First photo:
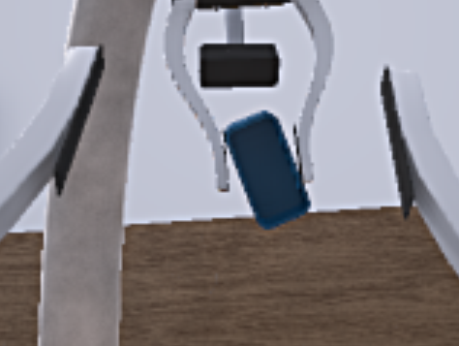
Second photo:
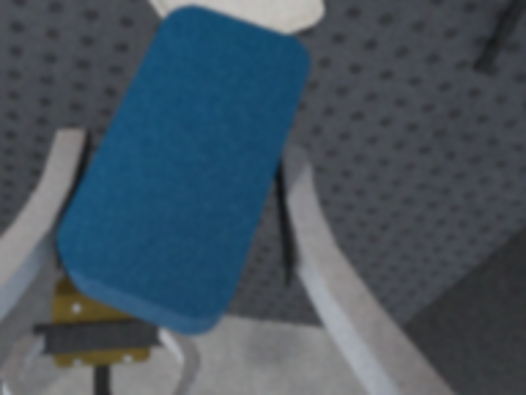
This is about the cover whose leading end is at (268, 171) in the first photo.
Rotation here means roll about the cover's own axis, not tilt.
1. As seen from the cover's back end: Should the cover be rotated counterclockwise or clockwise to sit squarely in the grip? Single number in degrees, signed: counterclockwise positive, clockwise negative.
17
